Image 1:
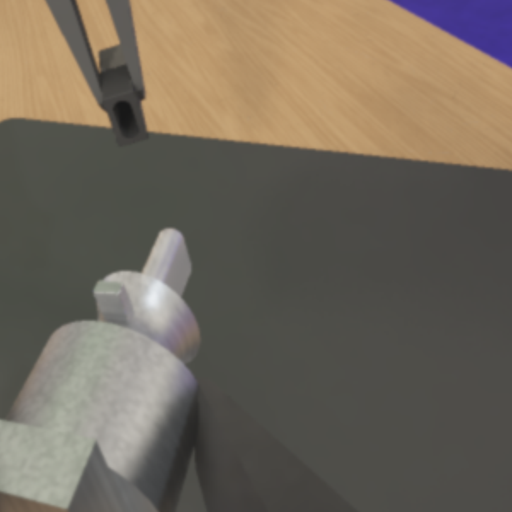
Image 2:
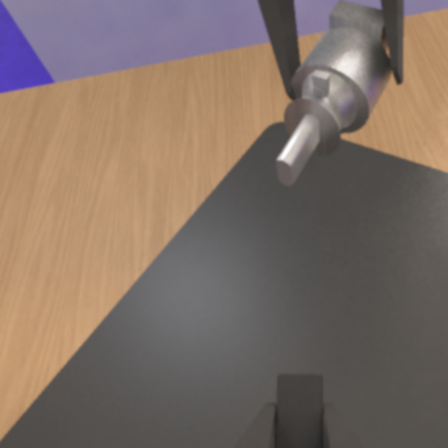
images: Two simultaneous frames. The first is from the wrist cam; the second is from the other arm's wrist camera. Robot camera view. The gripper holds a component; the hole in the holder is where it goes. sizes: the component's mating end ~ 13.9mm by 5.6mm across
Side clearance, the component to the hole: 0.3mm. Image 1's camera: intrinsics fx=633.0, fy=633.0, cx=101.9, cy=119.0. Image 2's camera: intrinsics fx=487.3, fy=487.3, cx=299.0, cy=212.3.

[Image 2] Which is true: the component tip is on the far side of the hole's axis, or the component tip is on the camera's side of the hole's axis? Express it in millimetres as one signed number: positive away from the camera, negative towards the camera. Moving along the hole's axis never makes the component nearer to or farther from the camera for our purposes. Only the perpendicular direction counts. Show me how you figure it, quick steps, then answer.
Image 2: tip at (284, 173), hole at (301, 384)
Image 1: tip at (176, 250), hole at (126, 119)
Let g be the gap along the axis, d the offset away from image 2's camera, and s the offset to the right in image 2
s ≈ -6.7 mm
In image 2 it looks 65.4 mm out along the axis: 0.97 g - 0.25 d - 0.01 s = 65.4
In image 1 it looks 31.7 mm out along the axis: 0.47 g + 0.86 d + 0.18 s = 31.7
Solving: g = 67.7 mm, d = 1.3 mm
Answer: +1.3
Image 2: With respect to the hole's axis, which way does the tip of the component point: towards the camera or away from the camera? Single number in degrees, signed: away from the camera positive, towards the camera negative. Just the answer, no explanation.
+3
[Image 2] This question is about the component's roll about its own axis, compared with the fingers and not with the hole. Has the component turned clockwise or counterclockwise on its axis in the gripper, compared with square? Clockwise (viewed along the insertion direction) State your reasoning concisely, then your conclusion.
Across its tip, its midline runs from (277, 170) to (291, 176)
Square in the fingers, that would run from (277, 172) to (291, 174)
So it's rolled about 18° counterclockwise
Answer: counterclockwise
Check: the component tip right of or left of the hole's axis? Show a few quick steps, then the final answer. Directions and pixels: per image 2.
Tip at (284, 173), hole at (301, 384)
Gap along the axis ≈ 67.8 mm
Pushed straight in, it lands at (274, 384)
Its miss has a component of 26.6 px left
Scale that way ≈ 3.99 px/mm
Offset = 26.6 / 3.99 = 6.7 mm
Answer: left
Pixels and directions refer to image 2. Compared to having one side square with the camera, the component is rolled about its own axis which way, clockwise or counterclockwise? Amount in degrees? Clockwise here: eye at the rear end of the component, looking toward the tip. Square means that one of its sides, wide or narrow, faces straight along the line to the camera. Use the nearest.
23 degrees clockwise
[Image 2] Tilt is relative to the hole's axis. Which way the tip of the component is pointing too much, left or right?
It points too much to the left.
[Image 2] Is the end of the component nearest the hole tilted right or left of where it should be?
left
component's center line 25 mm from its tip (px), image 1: (141, 335)
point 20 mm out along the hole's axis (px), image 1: (131, 150)
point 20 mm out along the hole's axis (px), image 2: (302, 309)
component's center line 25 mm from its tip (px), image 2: (316, 121)
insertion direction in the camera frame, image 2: [-0.02, 0.83, -0.56]
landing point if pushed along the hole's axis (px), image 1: (146, 116)
